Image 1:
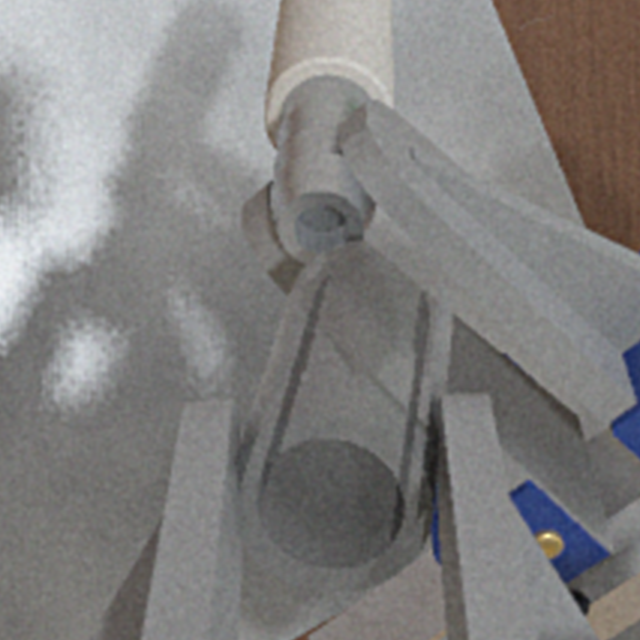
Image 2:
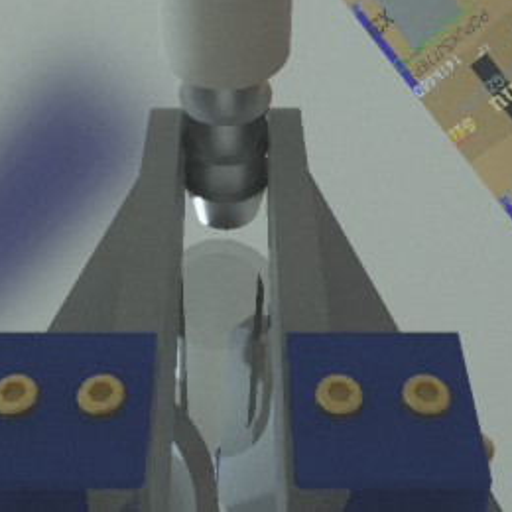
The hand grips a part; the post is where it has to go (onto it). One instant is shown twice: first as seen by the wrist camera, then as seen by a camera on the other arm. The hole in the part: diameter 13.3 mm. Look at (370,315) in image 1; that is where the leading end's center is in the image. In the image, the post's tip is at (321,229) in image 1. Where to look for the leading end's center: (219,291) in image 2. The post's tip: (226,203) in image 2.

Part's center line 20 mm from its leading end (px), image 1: (352,400)
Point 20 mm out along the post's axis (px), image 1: (315,322)
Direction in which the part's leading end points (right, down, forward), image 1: [0.10, -0.36, 0.93]
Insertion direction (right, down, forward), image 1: [0.02, -0.48, 0.88]
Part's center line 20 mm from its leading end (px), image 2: (218,353)
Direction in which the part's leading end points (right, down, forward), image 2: [0.02, -0.71, -0.70]
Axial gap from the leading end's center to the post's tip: 1.09 cm
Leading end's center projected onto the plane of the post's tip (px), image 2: (219,243)
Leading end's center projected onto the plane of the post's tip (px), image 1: (370,265)
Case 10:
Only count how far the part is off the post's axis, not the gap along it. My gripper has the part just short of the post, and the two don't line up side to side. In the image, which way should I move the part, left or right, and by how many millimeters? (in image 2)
Right, 1.1 mm
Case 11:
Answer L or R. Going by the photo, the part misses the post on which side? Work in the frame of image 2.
L
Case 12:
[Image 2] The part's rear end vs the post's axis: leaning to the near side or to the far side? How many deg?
Far side, 9 degrees
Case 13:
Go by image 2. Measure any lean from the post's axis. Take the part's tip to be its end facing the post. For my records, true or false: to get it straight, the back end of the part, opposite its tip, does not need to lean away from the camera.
True
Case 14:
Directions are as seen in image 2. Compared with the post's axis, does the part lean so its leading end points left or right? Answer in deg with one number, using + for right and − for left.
1
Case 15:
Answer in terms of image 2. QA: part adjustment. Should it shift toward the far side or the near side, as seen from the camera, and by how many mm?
Far side, 7.5 mm
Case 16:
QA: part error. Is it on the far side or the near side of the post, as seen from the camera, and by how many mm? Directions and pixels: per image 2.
Near side, 7.5 mm
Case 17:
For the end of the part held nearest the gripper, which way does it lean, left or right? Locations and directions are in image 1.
left
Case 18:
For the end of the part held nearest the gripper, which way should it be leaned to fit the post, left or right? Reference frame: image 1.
right
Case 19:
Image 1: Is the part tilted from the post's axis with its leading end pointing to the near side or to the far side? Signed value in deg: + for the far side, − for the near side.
7
